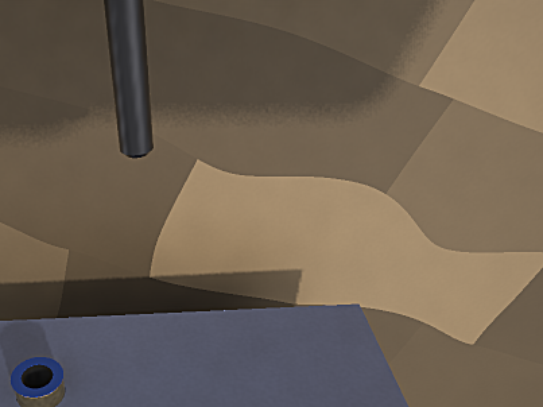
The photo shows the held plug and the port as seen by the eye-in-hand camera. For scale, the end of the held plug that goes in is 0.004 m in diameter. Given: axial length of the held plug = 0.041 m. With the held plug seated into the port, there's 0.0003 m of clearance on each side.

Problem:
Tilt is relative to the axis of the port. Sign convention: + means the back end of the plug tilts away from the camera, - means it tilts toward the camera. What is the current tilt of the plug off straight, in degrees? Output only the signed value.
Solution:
+5

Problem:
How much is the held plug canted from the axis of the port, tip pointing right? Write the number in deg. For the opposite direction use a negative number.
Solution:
3

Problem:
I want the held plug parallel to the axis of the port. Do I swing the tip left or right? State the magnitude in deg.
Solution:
3° left

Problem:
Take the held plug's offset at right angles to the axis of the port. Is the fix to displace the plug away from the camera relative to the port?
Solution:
No
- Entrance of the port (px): (37, 376)
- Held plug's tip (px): (136, 153)
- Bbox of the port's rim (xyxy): [21, 364, 52, 388]
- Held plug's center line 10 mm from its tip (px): (129, 63)
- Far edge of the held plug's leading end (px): (135, 148)
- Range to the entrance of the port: 8.6 cm
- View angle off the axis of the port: 42°
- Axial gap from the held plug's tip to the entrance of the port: 31.6 mm
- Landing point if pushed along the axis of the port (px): (142, 340)
